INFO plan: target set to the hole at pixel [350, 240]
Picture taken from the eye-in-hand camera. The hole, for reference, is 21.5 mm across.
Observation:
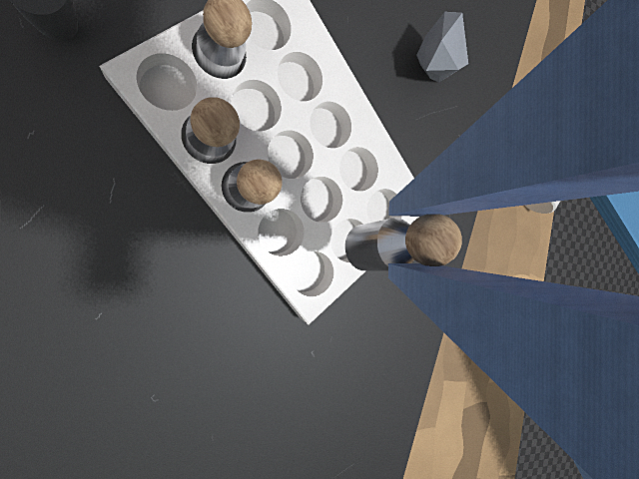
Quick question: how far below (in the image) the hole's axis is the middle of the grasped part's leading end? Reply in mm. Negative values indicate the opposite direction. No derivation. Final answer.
2
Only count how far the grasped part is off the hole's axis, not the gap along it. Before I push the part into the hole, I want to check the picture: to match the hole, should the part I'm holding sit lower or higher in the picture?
higher
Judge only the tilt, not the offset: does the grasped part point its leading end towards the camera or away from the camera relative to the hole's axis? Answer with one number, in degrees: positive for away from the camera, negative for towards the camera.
-6.0
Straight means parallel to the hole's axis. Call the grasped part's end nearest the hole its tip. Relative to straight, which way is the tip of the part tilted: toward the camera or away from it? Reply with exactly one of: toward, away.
toward
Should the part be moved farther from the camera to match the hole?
Yes
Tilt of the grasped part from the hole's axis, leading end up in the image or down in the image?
down
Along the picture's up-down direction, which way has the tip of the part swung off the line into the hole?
Downward
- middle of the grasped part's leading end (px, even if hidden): (363, 247)
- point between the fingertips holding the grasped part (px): (407, 239)
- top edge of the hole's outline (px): (354, 218)
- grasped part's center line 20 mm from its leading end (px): (399, 243)
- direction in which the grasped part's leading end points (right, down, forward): [-0.50, 0.10, 0.86]
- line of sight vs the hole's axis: 28.1°
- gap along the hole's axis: 31 mm
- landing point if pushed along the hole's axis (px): (330, 242)
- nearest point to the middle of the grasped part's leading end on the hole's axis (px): (387, 245)
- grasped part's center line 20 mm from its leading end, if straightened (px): (393, 252)
